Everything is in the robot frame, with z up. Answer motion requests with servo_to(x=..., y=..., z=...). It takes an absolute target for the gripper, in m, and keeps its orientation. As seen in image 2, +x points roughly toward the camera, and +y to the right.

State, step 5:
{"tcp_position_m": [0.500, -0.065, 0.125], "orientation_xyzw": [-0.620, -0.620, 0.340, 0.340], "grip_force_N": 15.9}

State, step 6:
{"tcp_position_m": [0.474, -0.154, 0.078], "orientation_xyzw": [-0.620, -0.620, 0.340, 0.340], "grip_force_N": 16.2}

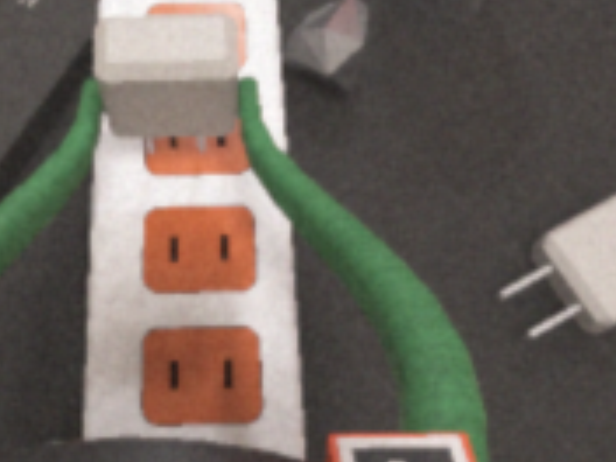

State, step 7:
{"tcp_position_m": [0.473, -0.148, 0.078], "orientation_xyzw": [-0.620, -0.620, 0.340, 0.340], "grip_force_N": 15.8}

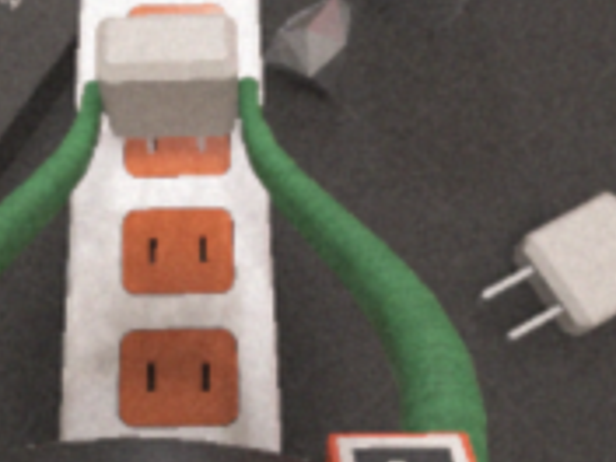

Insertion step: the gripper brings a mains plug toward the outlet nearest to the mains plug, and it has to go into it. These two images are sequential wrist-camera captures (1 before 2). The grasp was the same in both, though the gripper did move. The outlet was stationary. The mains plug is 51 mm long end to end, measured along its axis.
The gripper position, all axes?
[0.473, -0.148, 0.078]
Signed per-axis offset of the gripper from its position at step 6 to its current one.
[-0.001, 0.006, 0.000]
